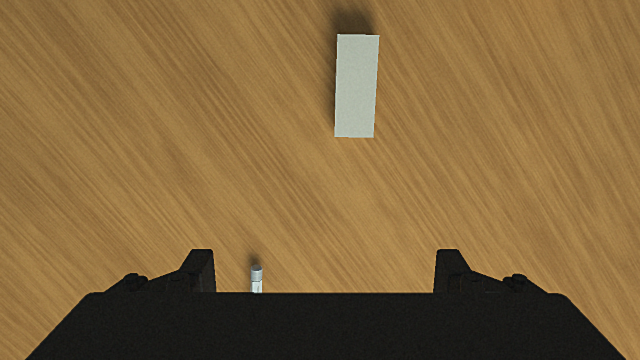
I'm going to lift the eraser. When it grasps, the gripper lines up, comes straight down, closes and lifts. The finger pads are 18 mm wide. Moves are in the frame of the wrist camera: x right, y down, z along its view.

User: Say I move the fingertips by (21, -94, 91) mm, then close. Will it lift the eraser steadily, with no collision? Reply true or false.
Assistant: true

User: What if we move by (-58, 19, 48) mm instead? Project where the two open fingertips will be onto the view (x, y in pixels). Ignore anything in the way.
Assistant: (122, 291) and (291, 291)

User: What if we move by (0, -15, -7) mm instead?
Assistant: (210, 237) and (439, 237)
